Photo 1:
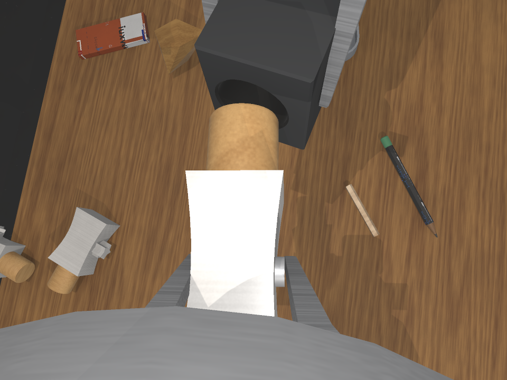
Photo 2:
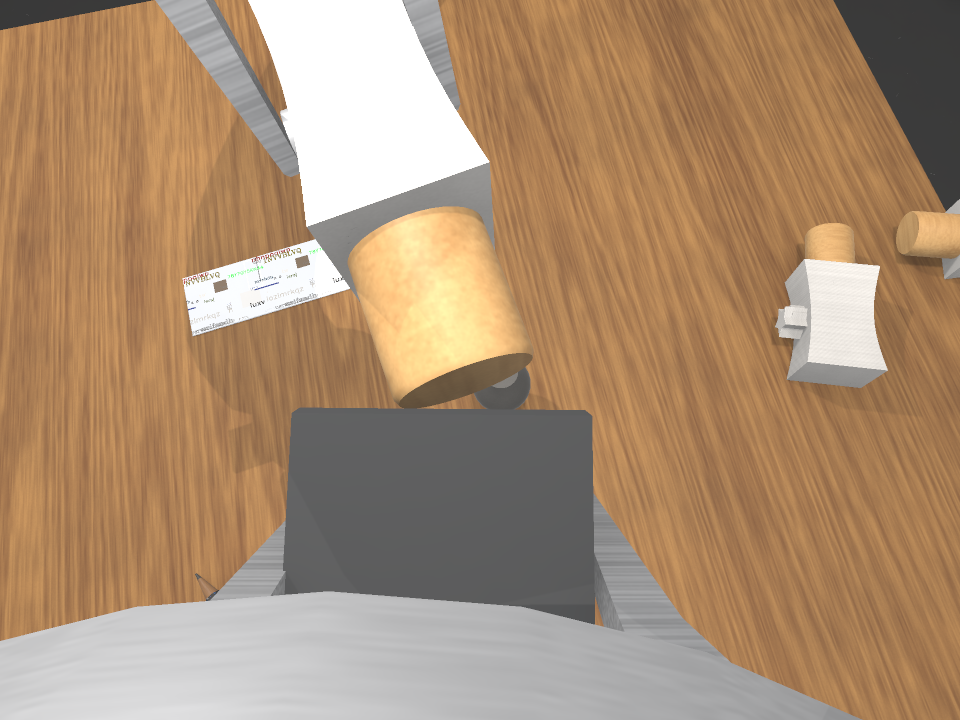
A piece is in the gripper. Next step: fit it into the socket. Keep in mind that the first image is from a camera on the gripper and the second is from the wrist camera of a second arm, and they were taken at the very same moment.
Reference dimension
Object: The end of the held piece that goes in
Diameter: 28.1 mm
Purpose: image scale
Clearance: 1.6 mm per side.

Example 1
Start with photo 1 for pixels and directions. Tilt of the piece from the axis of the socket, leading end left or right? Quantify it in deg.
left, 21°
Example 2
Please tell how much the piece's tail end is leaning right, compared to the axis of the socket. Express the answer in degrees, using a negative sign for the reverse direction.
21
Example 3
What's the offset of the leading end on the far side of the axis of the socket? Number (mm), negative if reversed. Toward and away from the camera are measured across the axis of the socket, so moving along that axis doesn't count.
-1.0
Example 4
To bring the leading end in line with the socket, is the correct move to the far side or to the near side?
far side
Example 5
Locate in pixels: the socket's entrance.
(251, 106)
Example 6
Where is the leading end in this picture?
(244, 119)
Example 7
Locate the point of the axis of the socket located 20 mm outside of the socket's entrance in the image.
(232, 147)
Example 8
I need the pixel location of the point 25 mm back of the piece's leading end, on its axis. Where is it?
(242, 178)
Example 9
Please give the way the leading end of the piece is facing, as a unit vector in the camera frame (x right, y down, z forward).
[0.02, -0.96, 0.27]
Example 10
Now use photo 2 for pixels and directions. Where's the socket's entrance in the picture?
(465, 421)
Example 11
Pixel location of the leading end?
(466, 382)
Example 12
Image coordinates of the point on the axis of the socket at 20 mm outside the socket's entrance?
(467, 317)
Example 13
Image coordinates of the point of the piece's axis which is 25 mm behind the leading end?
(423, 265)
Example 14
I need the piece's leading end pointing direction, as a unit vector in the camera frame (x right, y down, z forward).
[0.34, 0.91, -0.22]
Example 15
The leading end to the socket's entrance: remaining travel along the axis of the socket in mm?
7.3 mm
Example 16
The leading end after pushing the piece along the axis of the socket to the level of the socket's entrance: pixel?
(465, 420)
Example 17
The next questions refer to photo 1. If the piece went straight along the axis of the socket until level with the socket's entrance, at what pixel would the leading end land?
(250, 105)
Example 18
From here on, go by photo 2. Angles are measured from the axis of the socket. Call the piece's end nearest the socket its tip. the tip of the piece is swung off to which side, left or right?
right
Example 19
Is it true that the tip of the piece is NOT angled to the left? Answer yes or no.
yes
